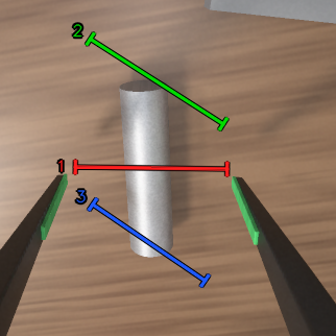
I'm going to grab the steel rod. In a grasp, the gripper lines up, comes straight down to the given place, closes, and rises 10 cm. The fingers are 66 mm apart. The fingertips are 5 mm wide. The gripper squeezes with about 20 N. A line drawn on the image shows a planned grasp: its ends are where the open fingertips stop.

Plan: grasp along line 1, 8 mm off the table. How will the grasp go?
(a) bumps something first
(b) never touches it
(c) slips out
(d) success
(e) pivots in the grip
d
